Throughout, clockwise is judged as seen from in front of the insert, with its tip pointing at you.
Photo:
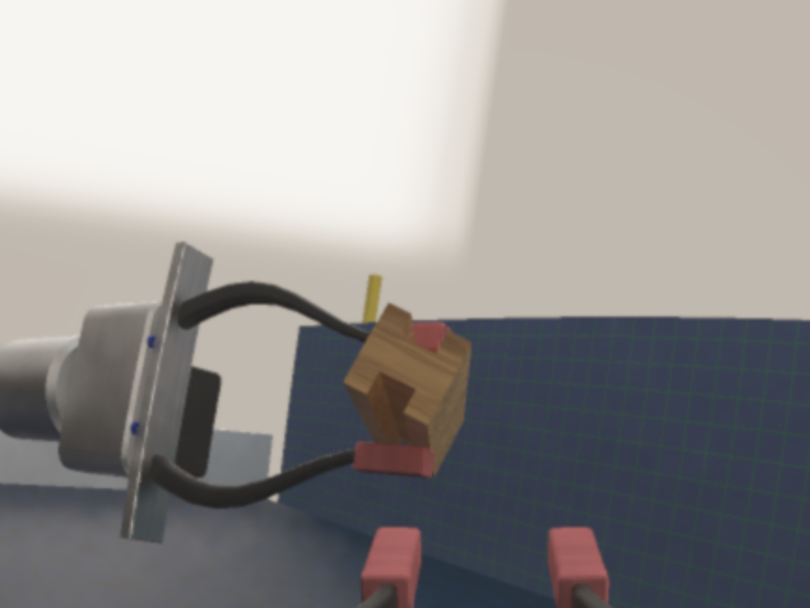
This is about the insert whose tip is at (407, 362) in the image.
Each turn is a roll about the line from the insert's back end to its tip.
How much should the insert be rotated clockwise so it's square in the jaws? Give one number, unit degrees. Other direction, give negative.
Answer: -20
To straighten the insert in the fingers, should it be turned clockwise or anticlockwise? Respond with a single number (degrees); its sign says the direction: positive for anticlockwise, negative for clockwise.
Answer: 20
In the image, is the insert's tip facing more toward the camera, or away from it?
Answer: toward
